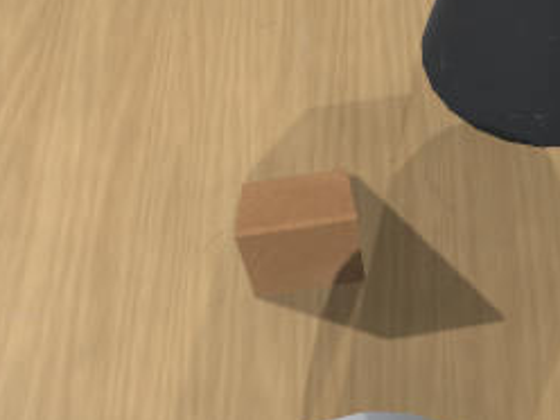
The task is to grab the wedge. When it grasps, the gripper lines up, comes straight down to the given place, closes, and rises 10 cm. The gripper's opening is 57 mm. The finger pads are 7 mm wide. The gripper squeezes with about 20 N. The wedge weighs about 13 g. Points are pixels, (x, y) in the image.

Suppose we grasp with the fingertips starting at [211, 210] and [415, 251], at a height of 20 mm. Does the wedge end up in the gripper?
Yes
